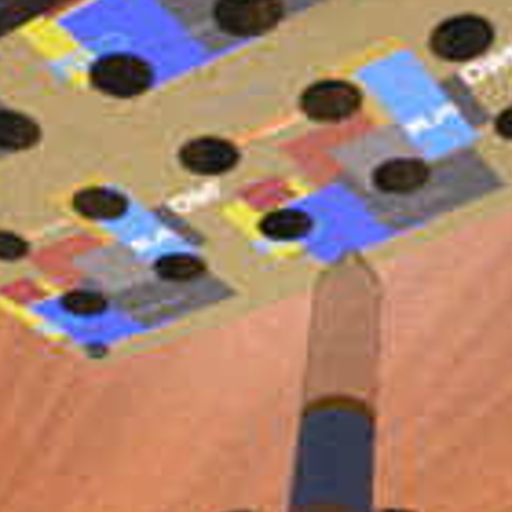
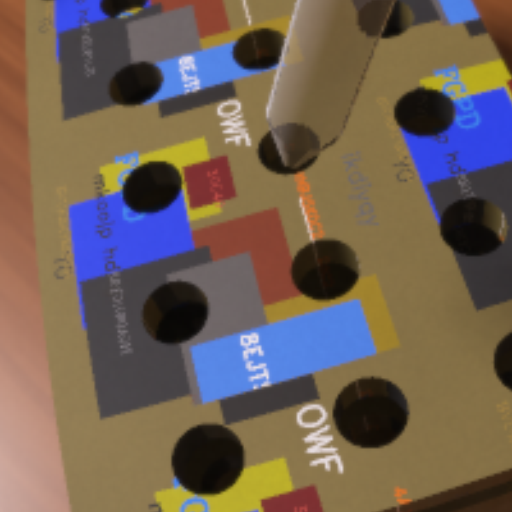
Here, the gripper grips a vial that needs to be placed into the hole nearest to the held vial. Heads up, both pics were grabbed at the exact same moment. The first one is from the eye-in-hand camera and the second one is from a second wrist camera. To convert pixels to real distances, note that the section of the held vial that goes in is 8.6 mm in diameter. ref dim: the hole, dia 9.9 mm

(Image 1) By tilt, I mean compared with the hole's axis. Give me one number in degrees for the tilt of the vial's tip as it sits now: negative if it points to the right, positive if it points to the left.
-6°
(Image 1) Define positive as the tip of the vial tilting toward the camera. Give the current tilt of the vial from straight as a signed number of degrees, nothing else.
-18
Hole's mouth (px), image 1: [330, 101]
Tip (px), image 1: [350, 253]
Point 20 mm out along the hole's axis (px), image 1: [340, 206]
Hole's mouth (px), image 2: [325, 269]
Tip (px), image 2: [291, 160]
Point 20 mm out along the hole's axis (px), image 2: [308, 191]
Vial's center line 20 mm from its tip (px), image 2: [332, 38]
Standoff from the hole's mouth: 28 mm
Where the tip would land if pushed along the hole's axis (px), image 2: [318, 273]
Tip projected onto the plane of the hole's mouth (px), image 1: [336, 104]
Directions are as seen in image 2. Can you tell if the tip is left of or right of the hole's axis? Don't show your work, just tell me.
Left
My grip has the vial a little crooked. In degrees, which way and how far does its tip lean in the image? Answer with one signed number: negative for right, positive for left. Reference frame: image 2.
19°
